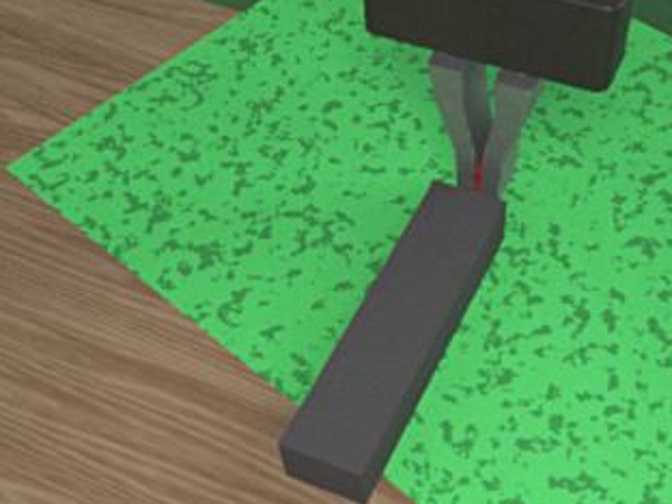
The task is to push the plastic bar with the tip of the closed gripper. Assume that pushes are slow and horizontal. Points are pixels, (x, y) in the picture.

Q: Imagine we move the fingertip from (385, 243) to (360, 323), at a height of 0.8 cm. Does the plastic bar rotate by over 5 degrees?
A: No.
